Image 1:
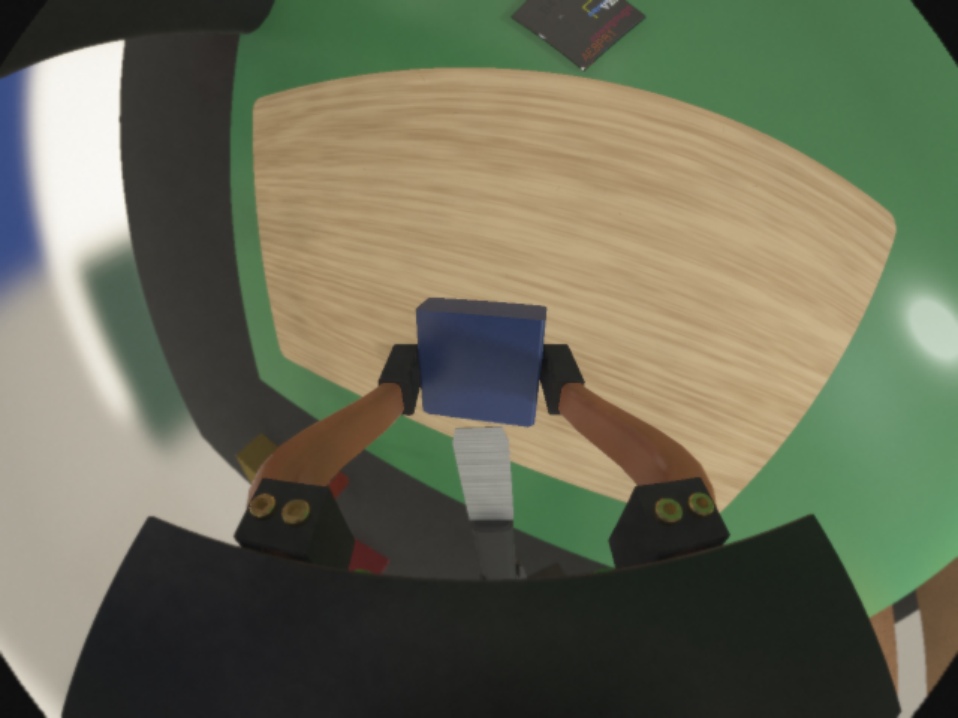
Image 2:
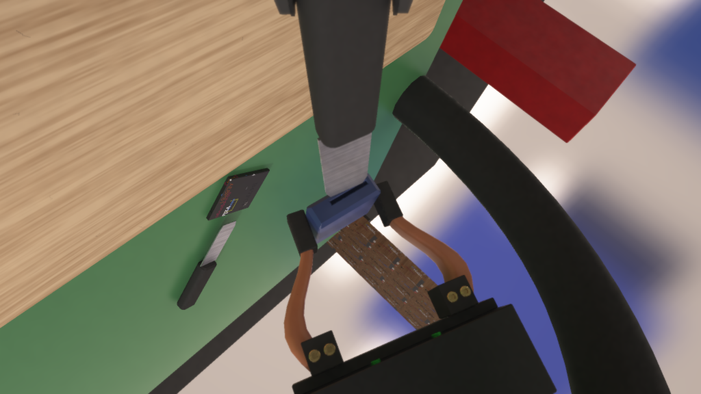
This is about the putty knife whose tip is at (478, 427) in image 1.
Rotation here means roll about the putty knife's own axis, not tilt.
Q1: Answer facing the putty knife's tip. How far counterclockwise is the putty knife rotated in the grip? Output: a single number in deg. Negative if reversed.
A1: -25
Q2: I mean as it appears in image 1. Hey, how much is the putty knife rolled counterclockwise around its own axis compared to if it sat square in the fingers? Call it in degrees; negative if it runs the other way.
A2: -25
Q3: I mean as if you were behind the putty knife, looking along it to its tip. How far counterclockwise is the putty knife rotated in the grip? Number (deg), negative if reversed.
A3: 25
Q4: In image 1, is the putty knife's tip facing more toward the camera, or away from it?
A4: toward
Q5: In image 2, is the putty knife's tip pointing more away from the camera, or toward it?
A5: away
